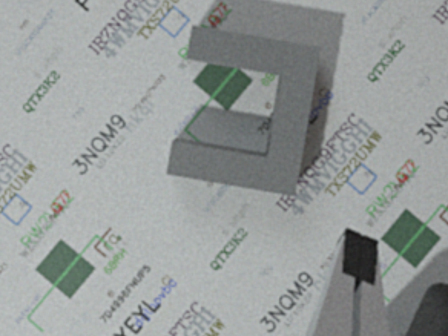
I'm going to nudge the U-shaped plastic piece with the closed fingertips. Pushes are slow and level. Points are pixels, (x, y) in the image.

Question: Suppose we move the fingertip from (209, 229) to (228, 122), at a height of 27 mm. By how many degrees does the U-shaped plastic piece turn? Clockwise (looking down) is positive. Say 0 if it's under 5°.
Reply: 17
